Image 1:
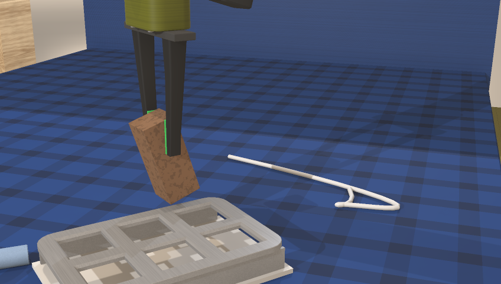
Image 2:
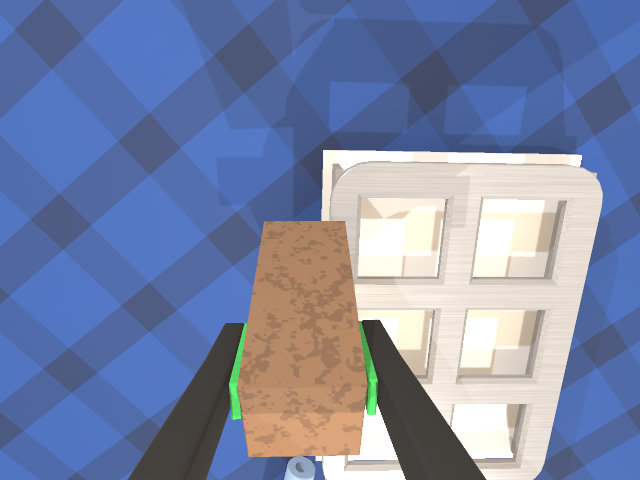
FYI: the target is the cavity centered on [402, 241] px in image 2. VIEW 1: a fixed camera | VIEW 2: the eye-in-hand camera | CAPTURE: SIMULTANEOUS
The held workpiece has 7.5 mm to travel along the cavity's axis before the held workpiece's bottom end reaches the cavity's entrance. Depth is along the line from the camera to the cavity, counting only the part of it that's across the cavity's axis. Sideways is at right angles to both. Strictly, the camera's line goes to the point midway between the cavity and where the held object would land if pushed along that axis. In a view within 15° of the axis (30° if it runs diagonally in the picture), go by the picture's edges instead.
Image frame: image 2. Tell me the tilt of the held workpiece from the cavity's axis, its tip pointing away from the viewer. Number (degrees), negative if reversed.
-16
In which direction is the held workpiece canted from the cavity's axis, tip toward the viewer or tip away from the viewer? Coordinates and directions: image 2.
toward
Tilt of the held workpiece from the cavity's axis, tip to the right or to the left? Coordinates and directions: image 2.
right
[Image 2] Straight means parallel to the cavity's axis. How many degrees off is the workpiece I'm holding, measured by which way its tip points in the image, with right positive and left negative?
7°
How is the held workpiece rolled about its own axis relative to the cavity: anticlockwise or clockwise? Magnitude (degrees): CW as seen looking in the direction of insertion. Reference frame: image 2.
1° anticlockwise
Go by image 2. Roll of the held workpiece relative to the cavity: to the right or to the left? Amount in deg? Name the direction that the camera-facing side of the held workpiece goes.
1° left
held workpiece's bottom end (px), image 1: [177, 191]
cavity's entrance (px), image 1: [202, 213]
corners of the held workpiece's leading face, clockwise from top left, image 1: [155, 194], [183, 178], [200, 188], [171, 204]
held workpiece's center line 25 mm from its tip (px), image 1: [169, 168]
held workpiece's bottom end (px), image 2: [305, 253]
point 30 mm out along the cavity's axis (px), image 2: [422, 266]
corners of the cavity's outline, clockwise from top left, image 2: [362, 198], [449, 199], [440, 280], [358, 280]
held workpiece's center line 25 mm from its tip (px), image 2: [304, 294]
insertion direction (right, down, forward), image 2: [-0.04, -0.29, 0.96]
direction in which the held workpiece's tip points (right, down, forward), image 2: [-0.02, -0.56, 0.83]
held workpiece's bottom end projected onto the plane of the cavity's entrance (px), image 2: [304, 247]
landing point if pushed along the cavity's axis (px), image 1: [177, 198]
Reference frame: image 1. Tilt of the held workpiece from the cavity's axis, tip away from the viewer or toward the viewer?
away
